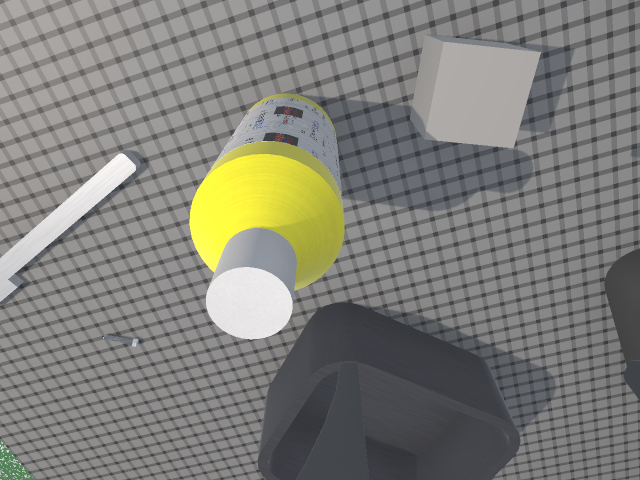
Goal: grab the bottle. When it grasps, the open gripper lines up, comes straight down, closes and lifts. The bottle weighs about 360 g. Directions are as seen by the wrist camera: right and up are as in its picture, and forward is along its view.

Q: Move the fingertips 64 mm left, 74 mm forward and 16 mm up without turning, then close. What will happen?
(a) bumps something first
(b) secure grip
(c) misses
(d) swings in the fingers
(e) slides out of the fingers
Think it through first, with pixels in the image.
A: Open fingertips: [167, 272] and [323, 271]
Their height above the table: 165 mm
Way in: clear.
The fingers overlap it by 23 mm from their tips.
Width at the pads: 28 mm
Once gripped, the pads press on it head-on.
Weight: about 360 g
Center of mass: [277, 184], 3 mm horizontally from the middle of where it's gripped
The pads can hold that.
Answer: b
